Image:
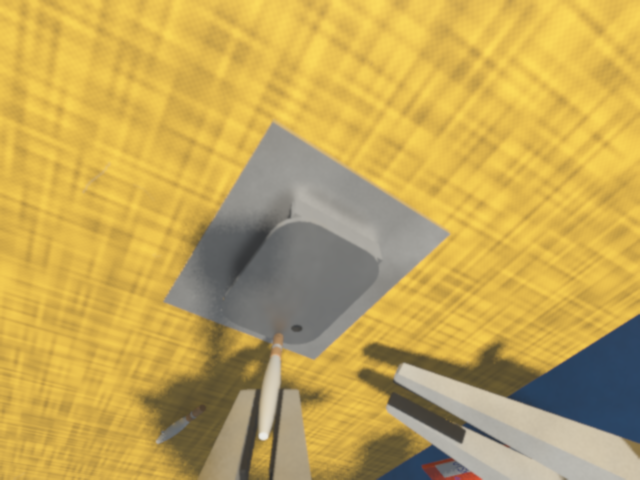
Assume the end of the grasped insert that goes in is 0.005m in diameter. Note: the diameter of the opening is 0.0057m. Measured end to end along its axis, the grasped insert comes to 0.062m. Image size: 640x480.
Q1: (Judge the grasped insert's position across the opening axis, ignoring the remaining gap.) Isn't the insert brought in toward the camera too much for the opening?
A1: No

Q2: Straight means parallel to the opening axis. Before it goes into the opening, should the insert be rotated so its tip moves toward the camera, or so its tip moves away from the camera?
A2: It should be rotated so its tip moves toward the camera.

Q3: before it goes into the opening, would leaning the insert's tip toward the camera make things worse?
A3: no

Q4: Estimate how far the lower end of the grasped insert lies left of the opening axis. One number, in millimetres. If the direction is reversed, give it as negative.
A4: 9
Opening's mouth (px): (296, 328)
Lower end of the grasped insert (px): (278, 337)
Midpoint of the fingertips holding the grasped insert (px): (270, 395)
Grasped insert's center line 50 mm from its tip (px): (267, 411)
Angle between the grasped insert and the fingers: 0°
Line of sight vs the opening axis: 50°
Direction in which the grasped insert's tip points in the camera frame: [-0.02, -0.32, 0.95]
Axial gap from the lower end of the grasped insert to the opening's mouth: 1 mm
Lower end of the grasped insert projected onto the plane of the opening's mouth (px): (278, 335)
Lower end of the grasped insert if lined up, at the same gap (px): (296, 330)
